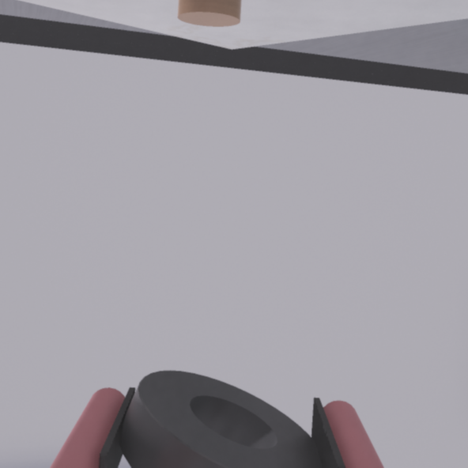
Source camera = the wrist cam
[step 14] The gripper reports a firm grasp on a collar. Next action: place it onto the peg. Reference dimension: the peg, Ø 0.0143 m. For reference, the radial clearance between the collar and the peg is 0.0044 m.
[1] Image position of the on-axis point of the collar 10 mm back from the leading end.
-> [217, 458]
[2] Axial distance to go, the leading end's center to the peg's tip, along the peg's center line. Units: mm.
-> 95.1 mm
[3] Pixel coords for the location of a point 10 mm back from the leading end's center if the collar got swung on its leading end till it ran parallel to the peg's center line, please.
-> [231, 460]
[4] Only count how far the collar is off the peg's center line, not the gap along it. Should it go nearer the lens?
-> Yes
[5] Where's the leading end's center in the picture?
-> [233, 420]
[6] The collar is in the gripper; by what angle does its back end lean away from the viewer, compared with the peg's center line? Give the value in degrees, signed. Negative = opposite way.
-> 0
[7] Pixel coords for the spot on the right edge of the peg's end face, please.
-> [240, 21]
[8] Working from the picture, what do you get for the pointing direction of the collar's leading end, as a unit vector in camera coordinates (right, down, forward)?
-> [0.39, -0.92, -0.02]
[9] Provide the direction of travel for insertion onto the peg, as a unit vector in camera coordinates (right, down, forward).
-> [0.06, -1.00, -0.03]
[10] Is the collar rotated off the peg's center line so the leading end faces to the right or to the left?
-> Right
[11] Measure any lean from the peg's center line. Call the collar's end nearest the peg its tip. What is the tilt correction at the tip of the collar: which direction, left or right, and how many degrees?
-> Left, 20°
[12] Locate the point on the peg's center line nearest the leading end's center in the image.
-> [185, 431]
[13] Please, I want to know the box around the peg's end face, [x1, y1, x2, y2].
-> [177, 12, 240, 26]
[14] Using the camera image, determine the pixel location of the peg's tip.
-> [209, 19]
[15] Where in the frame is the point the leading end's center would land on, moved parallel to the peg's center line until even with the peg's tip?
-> [257, 29]
